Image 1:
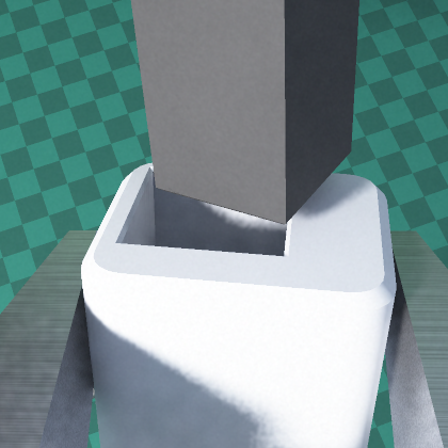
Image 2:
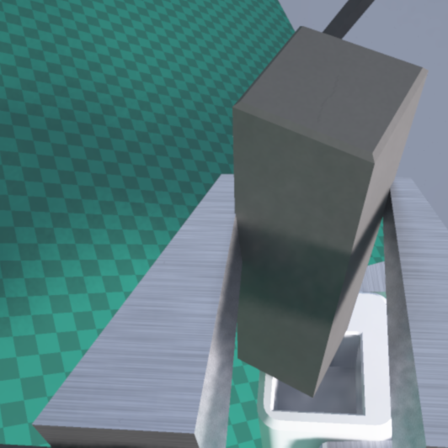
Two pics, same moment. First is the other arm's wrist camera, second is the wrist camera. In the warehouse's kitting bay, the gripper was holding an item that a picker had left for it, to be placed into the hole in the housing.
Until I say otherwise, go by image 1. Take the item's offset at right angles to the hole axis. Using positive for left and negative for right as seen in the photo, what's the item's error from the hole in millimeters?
-7.1 mm
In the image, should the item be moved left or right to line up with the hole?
Left
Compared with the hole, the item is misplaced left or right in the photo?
Right
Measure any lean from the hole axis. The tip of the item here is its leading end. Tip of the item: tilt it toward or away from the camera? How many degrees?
Toward, 4°
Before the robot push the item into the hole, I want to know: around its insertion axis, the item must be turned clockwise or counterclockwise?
Counterclockwise
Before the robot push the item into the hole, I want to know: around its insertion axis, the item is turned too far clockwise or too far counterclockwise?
Too far clockwise
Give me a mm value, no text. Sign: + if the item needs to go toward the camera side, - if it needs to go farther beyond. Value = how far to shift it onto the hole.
6.9
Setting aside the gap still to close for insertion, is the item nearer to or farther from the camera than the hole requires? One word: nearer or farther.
farther
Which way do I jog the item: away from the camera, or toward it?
toward
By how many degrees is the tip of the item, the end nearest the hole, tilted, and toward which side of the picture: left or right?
4° to the right
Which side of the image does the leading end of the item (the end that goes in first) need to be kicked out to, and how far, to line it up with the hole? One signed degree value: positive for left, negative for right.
4°
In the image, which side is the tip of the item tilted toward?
Right
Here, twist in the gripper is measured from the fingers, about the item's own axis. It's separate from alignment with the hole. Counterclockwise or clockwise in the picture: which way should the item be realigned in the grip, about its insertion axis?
counterclockwise
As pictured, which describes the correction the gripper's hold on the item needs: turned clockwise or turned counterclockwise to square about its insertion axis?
It needs to be turned counterclockwise.
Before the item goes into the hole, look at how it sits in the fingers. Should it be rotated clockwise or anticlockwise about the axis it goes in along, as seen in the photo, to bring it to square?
It should be rotated anticlockwise.
